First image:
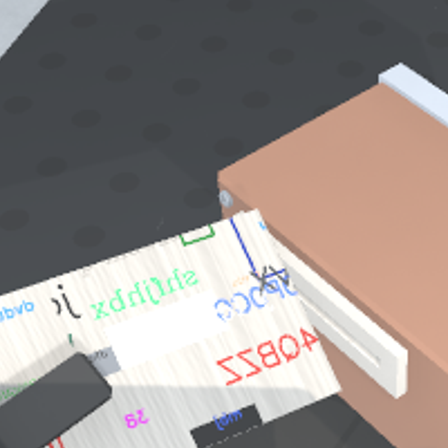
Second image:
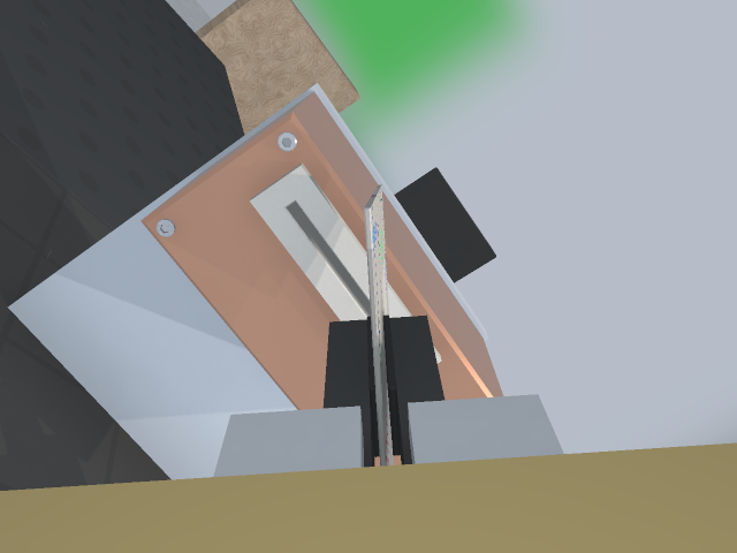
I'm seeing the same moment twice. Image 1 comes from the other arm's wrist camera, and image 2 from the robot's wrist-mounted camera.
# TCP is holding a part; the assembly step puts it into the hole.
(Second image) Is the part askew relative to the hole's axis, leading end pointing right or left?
Right
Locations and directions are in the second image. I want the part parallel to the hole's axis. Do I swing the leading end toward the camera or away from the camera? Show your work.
If it were straight, the part would be seen about 21° from end-on
It's seen about 11° from end-on
Its back end leans 21 - 11 = 10° toward the camera, so its leading end points away from the camera
Answer: Toward
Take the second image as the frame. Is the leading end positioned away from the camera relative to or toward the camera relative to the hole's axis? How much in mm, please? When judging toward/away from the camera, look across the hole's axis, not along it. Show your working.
The second image: leading end at (385,284), hole at (349,284)
The first image: leading end at (299,299), hole at (311,304)
Let g be the gap along the axis, d the offset away from the second image's camera, and s the offset to the right in the second image
s ≈ 10.0 mm
In the second image it looks -1.1 mm out along the axis: 0.37 g + 0.93 d - 0.07 s = -1.1
In the first image it looks 2.0 mm out along the axis: 0.91 g - 0.41 s = 2.0
Solving: g = 6.7 mm, d = -3.1 mm
Answer: 3.1 mm toward
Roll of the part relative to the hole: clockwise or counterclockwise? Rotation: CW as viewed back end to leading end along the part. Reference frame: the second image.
Clockwise
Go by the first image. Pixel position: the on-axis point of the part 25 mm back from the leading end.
(215,331)
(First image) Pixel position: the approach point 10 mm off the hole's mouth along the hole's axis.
(283,322)
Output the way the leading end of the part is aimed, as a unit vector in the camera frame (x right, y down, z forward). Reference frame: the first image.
[0.85, -0.36, 0.38]
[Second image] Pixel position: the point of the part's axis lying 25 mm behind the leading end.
(384,304)
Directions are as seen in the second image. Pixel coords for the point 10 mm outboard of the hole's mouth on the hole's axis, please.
(348,298)
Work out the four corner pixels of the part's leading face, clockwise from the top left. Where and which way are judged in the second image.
(378,190), (382,189), (392,374), (389,374)
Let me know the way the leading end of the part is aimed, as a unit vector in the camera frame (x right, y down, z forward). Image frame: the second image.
[0.04, -0.18, 0.98]
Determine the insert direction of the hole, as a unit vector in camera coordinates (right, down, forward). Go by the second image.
[0.01, -0.35, 0.94]
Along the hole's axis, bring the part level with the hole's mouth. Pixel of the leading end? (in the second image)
(385,275)
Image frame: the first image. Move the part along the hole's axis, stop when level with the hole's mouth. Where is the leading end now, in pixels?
(318,287)
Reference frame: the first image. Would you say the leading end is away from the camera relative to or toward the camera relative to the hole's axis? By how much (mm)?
10.0 mm toward
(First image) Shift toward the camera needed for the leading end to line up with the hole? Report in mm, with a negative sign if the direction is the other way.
-10.0
